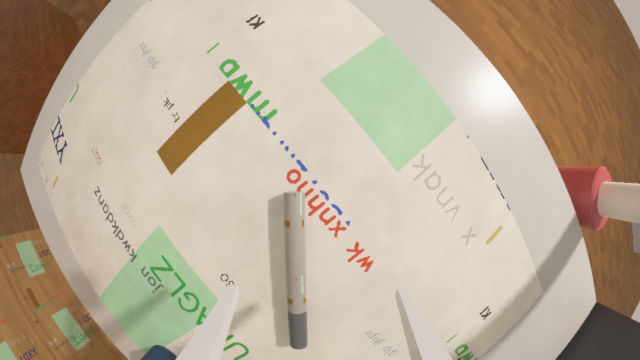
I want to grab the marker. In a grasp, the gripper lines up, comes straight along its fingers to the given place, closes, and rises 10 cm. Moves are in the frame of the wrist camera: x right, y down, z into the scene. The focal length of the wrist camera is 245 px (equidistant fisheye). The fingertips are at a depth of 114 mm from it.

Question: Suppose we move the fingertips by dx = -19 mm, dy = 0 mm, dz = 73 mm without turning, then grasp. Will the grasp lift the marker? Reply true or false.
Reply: true
